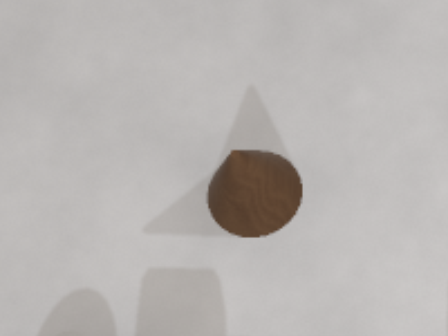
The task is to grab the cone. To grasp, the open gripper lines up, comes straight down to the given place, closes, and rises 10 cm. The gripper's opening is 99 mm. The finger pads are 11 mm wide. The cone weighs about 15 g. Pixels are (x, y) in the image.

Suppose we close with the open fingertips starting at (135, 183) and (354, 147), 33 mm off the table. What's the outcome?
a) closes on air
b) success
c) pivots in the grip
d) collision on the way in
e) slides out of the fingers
b
